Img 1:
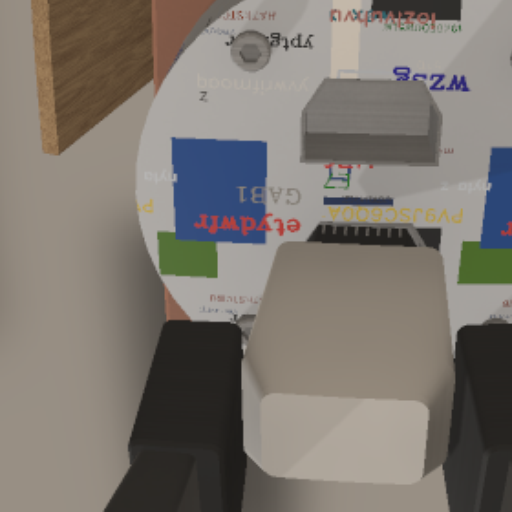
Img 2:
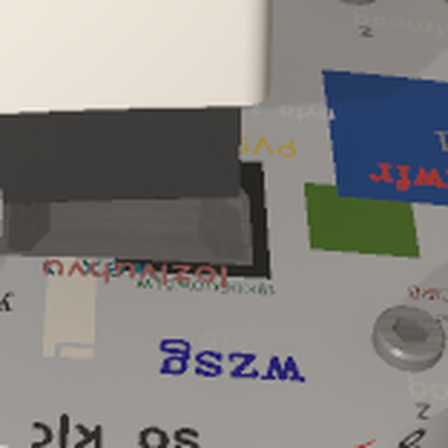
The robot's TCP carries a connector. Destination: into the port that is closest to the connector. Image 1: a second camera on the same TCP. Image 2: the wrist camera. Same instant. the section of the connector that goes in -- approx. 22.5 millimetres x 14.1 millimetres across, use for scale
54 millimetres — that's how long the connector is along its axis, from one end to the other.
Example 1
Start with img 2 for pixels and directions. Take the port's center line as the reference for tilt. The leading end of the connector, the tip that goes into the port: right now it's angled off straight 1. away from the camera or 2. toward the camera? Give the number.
2

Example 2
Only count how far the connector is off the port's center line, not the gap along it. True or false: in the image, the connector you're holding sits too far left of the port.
True

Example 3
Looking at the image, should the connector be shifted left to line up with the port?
No

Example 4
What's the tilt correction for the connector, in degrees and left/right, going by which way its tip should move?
5° left

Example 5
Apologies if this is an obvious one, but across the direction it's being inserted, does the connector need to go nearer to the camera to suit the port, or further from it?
nearer

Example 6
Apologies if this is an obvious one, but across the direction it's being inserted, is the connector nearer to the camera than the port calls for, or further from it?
further

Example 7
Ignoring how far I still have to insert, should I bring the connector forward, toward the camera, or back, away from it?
I should bring it forward.
